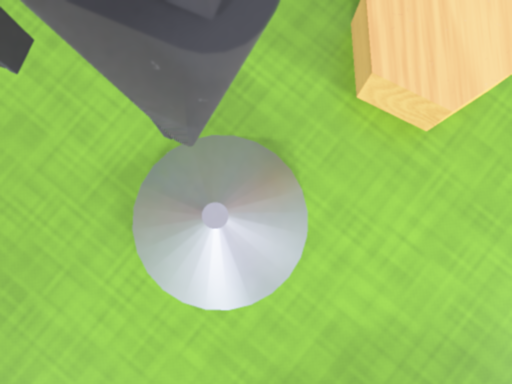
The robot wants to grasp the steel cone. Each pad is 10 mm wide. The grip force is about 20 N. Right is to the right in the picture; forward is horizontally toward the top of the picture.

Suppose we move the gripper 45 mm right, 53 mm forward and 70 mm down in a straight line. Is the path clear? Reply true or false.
true
